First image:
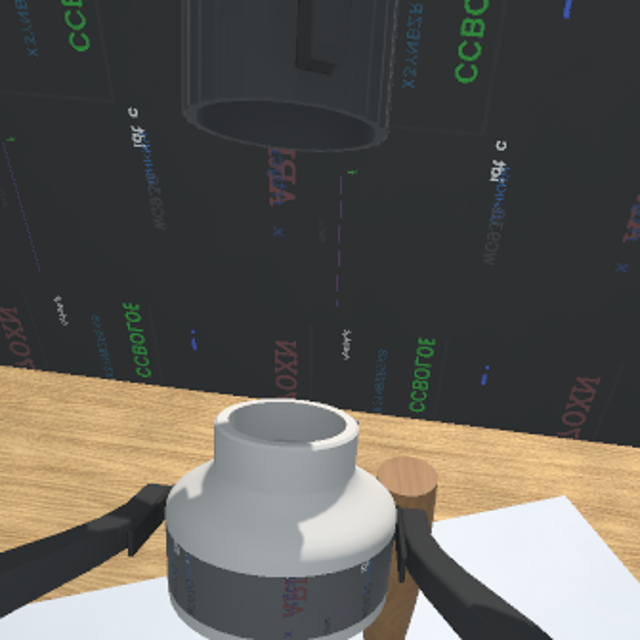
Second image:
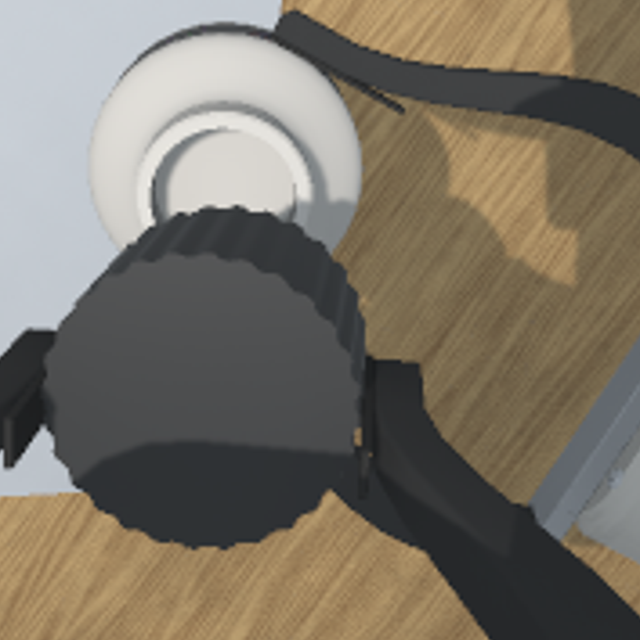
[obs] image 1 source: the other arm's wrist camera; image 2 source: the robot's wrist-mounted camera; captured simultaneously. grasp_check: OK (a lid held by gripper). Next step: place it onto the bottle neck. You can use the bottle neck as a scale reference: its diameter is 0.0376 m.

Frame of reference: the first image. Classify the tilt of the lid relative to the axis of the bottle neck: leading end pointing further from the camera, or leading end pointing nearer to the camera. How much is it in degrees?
8° nearer
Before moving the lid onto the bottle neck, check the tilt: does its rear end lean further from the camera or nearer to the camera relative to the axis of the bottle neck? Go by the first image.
Further
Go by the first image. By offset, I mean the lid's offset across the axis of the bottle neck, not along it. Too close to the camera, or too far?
Too close.
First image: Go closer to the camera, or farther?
Farther.
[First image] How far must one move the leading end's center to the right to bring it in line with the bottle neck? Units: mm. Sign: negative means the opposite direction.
3.0
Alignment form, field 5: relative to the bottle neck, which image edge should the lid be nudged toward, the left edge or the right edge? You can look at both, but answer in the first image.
Right edge
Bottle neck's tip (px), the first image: (287, 420)
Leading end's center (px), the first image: (287, 128)
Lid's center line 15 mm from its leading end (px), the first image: (290, 48)
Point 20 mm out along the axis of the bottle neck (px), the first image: (291, 344)
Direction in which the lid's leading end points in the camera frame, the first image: [-0.07, 0.96, 0.27]
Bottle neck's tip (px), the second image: (224, 200)
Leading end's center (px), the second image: (230, 337)
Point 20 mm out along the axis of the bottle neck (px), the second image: (221, 227)
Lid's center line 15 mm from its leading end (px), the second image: (215, 372)
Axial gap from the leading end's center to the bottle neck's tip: 67.1 mm
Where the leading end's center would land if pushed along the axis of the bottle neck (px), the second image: (235, 218)
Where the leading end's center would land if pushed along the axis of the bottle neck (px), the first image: (275, 424)
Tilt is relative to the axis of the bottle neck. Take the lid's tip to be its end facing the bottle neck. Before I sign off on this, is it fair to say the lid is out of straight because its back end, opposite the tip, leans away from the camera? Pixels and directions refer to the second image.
No
